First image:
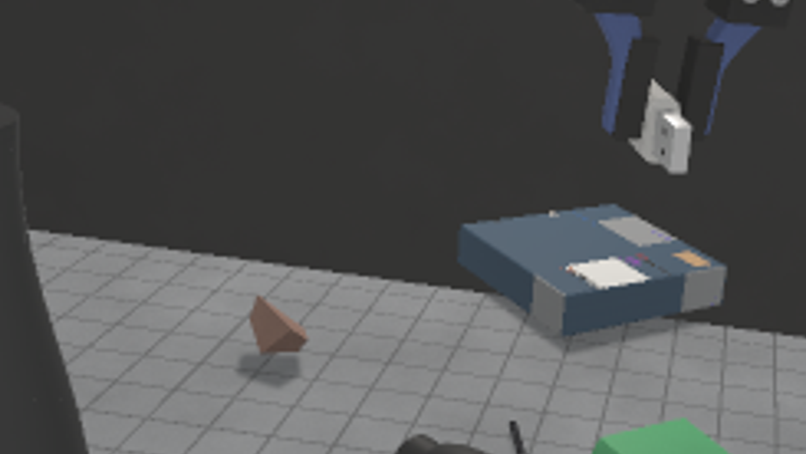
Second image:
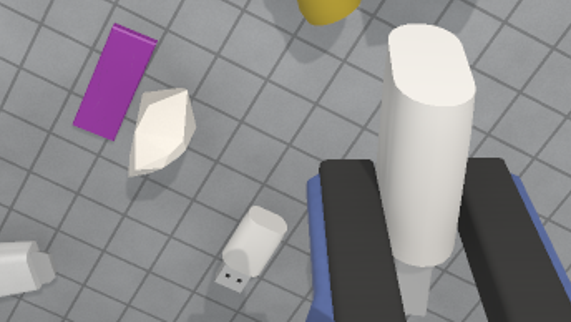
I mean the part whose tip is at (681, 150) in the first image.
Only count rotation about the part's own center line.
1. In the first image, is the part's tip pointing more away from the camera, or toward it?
Toward
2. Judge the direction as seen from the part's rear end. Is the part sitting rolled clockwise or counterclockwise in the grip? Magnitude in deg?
Clockwise, 6°
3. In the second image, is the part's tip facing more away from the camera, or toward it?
Away
